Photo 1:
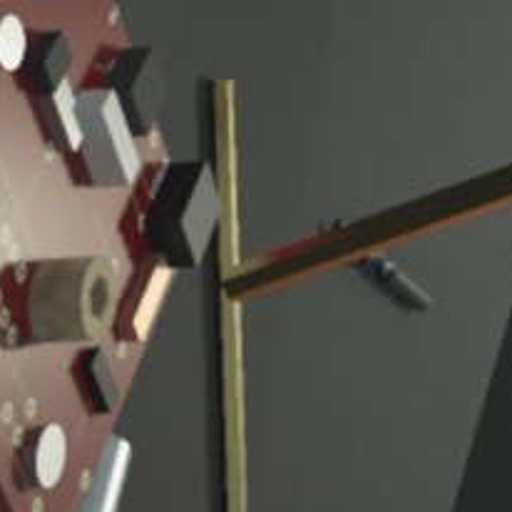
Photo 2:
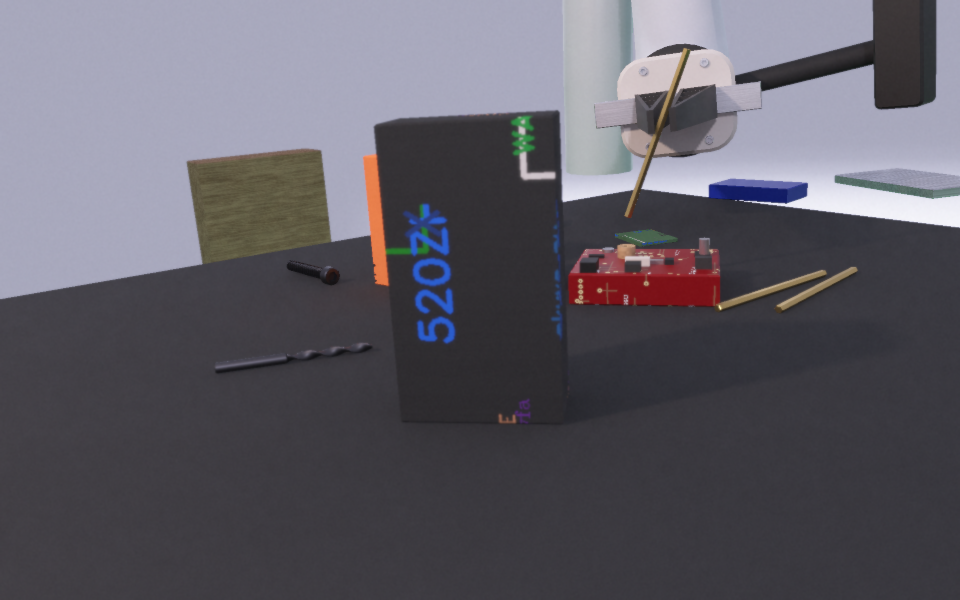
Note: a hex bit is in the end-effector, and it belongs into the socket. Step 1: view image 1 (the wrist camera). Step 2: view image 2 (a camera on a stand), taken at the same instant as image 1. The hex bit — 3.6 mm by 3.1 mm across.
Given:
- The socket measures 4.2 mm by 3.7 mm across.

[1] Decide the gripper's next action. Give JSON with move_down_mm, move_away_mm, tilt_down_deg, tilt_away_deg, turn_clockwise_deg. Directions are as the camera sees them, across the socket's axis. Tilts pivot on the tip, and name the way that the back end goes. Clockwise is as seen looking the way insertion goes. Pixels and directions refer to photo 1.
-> {"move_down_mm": 0.4, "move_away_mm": 0.6, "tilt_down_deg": 14, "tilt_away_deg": 14, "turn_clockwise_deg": -1}
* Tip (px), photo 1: (229, 285)
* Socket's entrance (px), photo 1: (99, 297)
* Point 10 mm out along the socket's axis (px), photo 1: (197, 291)
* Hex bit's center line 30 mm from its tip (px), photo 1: (493, 190)
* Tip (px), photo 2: (627, 216)
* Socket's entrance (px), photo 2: (626, 245)
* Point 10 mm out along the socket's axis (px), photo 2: (626, 224)
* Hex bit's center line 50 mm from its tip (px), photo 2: (665, 110)
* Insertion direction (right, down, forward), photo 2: [0.06, 0.96, 0.27]
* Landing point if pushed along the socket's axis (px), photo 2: (628, 245)
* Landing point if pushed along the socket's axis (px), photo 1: (97, 293)
